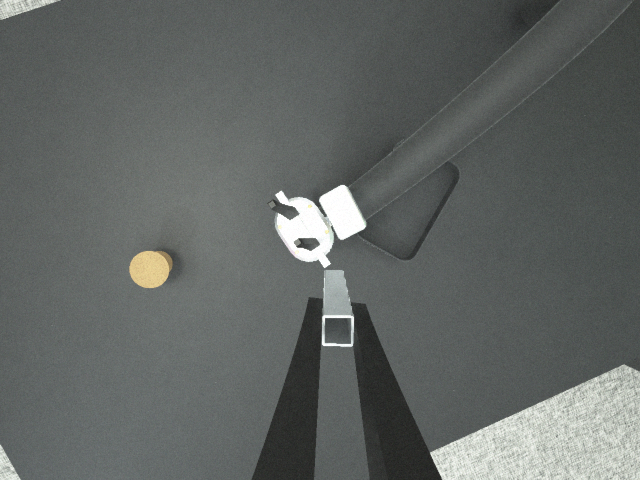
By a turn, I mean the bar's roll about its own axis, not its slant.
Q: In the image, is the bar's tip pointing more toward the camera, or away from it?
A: away
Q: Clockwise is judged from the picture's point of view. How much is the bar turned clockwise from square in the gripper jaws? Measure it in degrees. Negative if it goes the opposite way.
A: -6.2
